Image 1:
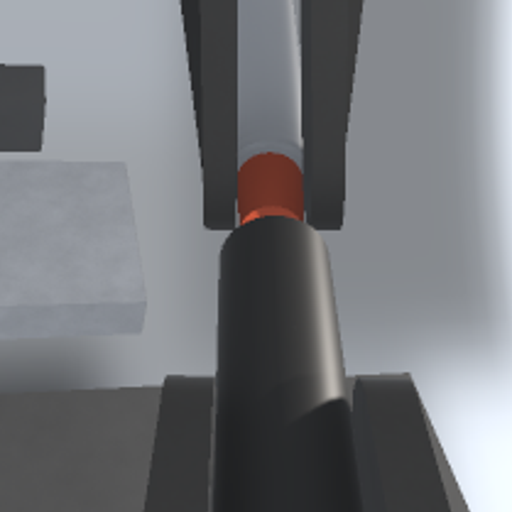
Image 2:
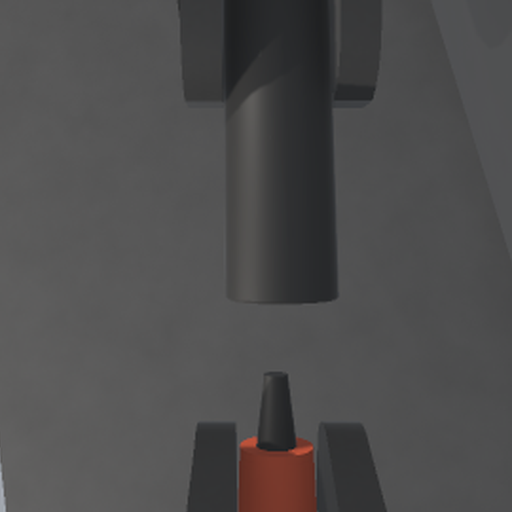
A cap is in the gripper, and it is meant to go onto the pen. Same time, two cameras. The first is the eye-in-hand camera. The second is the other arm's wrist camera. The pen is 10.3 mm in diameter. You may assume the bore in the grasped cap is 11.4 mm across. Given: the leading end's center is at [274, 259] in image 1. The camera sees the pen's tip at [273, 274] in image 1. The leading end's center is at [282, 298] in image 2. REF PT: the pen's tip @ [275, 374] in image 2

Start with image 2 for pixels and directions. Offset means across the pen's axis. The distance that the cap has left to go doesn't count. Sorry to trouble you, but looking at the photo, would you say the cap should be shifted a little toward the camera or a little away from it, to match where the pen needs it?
away

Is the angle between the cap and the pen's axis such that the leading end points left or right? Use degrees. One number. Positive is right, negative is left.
0

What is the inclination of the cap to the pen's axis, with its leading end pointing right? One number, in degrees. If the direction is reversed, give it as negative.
0

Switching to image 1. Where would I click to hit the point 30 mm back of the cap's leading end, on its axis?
[286, 480]

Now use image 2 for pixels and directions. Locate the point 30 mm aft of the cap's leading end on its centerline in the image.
[277, 48]

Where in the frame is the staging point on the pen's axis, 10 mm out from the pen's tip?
[275, 294]

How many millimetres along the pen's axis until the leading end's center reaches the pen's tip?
10 mm

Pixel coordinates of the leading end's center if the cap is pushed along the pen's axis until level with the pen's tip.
[283, 393]

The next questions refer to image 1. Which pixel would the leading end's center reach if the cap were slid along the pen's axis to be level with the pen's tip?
[271, 206]
